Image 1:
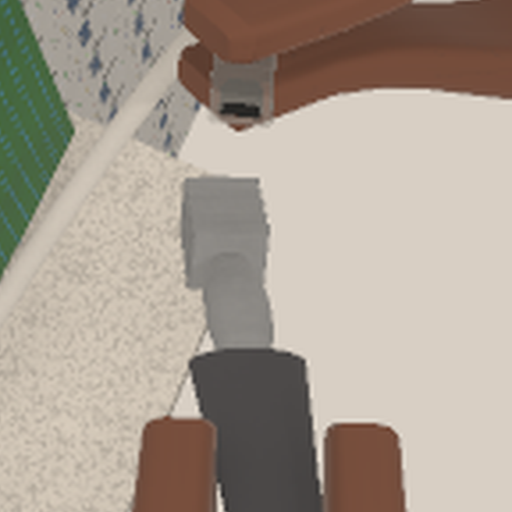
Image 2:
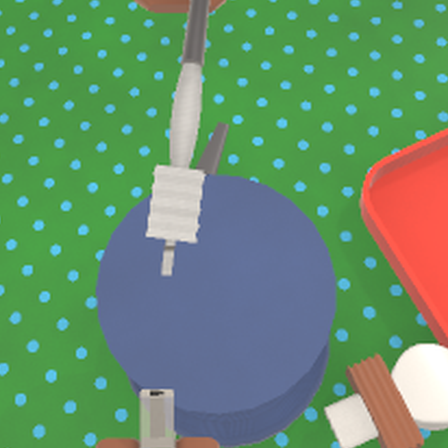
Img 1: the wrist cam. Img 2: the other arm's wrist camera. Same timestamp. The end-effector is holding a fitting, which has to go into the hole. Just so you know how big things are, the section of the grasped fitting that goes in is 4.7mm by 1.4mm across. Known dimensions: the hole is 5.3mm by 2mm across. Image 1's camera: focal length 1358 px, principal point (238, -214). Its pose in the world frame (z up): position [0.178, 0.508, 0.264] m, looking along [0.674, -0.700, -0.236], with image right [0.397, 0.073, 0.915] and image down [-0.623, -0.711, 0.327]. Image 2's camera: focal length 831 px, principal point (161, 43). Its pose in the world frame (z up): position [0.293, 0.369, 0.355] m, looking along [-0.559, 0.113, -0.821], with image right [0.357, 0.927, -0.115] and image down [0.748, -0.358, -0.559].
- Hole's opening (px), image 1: (240, 110)
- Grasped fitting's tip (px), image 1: (214, 181)
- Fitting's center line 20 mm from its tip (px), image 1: (234, 294)
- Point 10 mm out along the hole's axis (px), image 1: (237, 163)
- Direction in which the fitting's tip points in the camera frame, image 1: [-0.12, -0.27, 0.96]
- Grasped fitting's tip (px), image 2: (166, 273)
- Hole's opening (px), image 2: (157, 393)
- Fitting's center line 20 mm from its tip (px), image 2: (183, 131)
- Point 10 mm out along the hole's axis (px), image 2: (156, 314)
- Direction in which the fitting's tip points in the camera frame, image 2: [-0.13, 0.98, -0.14]
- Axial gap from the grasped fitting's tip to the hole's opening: 15 mm
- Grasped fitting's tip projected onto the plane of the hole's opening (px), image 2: (167, 390)
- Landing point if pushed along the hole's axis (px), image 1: (221, 98)

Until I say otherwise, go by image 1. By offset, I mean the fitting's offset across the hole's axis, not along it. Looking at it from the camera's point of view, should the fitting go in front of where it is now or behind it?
behind

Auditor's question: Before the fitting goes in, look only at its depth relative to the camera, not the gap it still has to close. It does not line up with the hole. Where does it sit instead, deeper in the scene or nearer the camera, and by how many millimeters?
Nearer the camera, 2 mm

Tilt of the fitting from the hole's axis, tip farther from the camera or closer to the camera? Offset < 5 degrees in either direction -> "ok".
Farther

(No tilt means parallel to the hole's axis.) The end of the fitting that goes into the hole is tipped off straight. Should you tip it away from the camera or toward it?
toward
